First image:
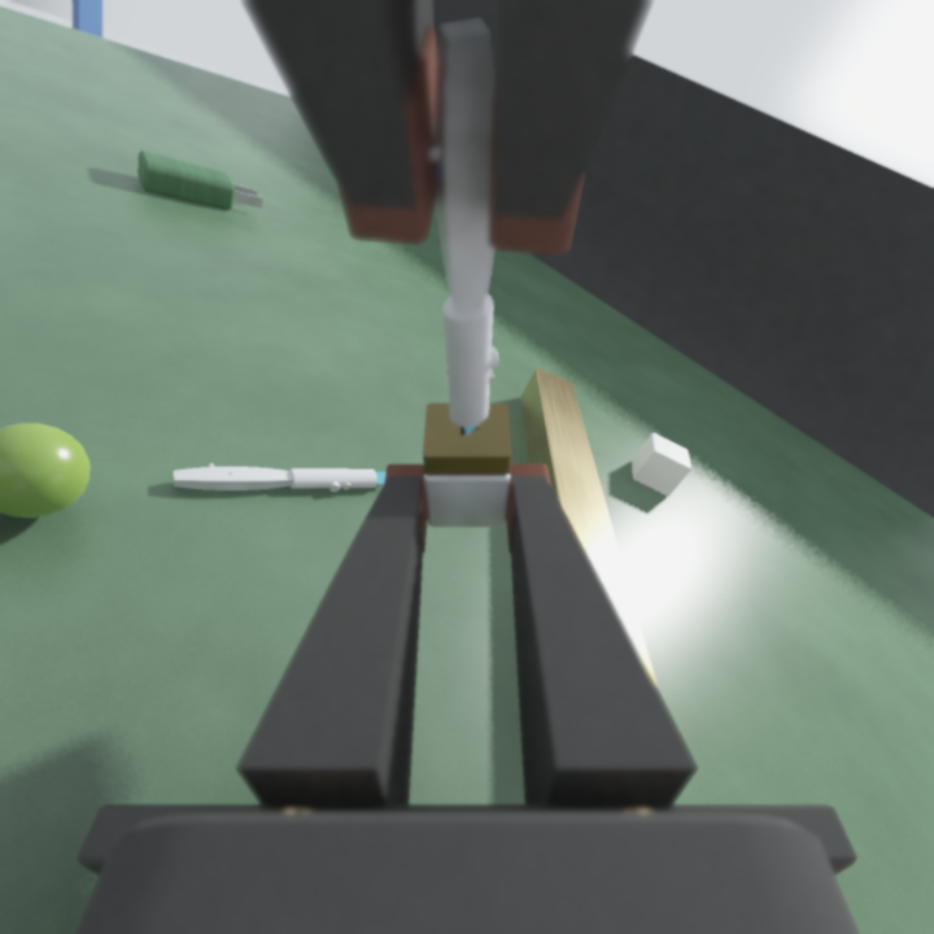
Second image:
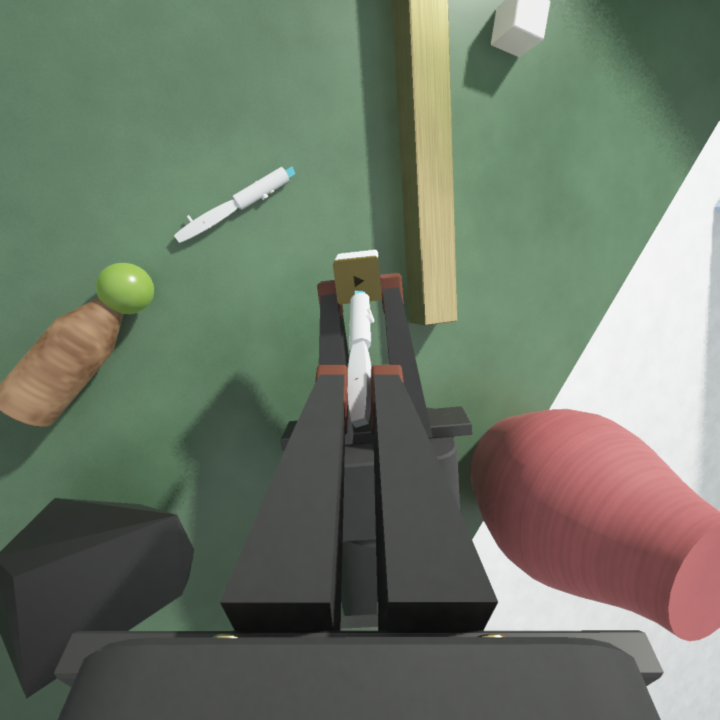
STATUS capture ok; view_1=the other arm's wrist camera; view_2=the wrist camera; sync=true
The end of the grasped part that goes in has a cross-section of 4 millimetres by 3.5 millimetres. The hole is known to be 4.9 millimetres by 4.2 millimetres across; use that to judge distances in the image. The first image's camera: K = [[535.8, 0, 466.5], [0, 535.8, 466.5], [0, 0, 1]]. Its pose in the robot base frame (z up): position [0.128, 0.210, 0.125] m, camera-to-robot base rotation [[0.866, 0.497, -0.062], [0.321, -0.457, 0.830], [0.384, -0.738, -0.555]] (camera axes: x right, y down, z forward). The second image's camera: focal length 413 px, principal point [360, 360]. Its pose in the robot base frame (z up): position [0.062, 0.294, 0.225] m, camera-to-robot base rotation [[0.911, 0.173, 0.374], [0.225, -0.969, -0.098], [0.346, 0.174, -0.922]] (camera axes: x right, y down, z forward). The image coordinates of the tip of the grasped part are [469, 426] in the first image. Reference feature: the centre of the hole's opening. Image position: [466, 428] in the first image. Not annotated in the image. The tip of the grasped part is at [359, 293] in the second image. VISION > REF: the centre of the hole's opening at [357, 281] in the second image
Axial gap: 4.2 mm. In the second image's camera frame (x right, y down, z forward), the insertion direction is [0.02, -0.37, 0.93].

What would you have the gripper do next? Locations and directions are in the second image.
Tilt the grasped part's tail end 17° up in the image, pivoting on its leading end. Twist it 18° clockwise, as seen from its tail end. Shift the grasped part 1 mm left and 4 mm up in the image. Then slide it straight in.
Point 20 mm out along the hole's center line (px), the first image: [466, 346]
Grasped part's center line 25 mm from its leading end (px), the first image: [468, 343]
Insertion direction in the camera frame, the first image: [0.00, 0.70, 0.71]
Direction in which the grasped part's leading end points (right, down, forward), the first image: [0.01, 0.45, 0.89]
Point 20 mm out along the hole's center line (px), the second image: [355, 292]
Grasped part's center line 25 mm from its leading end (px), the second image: [359, 330]
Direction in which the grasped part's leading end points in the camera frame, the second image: [0.00, -0.63, 0.78]
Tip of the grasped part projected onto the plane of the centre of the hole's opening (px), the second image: [359, 291]
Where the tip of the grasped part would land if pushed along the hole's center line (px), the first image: [469, 441]
